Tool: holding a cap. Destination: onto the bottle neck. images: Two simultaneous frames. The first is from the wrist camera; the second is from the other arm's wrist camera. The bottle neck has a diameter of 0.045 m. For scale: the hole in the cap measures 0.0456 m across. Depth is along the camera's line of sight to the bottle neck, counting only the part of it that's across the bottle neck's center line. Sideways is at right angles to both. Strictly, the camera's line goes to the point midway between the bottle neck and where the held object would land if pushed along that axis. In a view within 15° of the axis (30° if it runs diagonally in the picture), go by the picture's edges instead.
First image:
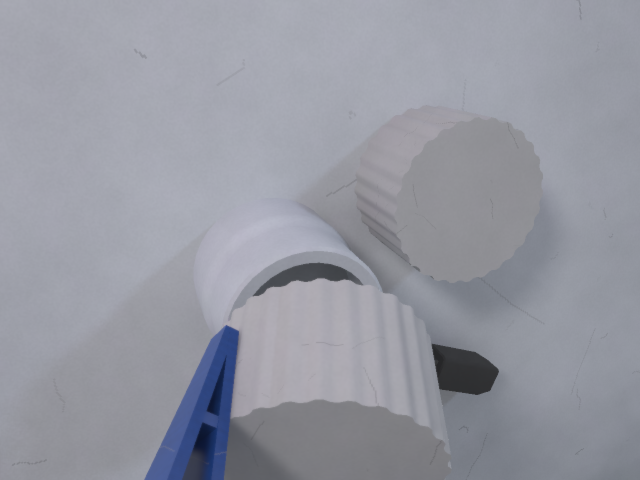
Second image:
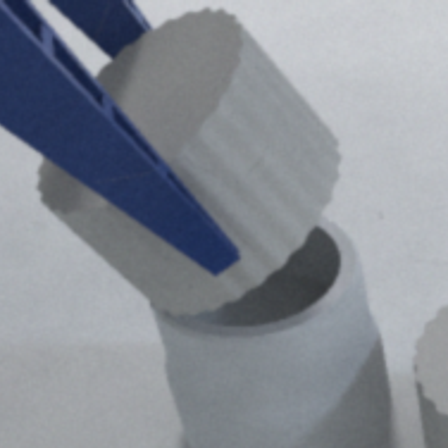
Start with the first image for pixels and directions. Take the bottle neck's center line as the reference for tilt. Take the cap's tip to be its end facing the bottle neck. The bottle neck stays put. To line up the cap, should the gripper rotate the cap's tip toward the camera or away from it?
Rotate the tip 10° away from the camera.

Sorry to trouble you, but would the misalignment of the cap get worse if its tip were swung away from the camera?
No

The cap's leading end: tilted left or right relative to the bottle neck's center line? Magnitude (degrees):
Right, 26 degrees

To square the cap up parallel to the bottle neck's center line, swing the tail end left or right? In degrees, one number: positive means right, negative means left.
26

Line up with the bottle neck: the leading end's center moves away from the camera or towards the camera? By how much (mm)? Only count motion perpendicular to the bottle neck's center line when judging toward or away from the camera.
Away, 0.2 mm
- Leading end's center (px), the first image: (324, 353)
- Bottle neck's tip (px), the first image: (308, 328)
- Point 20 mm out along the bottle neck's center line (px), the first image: (335, 369)
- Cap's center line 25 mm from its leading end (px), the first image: (324, 451)
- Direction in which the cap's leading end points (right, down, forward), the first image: [0.01, -0.65, 0.76]
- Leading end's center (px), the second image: (240, 215)
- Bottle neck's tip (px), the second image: (253, 268)
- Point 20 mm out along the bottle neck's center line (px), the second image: (232, 187)
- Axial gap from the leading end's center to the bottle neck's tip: 13.0 mm
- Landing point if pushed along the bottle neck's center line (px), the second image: (253, 267)
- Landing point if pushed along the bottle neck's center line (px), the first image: (307, 328)
